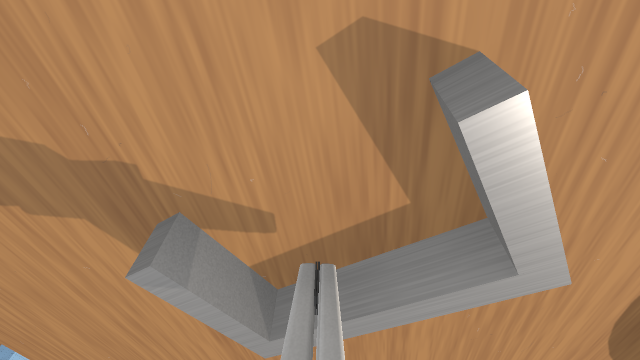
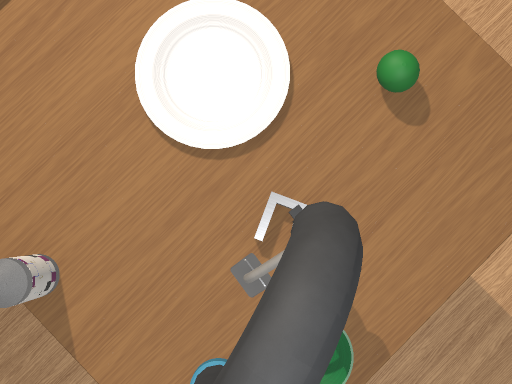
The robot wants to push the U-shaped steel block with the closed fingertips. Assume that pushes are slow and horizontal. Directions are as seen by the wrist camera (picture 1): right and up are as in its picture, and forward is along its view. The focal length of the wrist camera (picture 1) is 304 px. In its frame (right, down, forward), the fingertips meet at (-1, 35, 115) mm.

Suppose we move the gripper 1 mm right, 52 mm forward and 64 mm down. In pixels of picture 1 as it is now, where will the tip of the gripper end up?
(320, 359)

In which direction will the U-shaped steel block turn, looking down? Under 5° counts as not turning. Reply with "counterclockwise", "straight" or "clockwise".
counterclockwise

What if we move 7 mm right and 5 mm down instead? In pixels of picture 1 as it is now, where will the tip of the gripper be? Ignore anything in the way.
(336, 283)
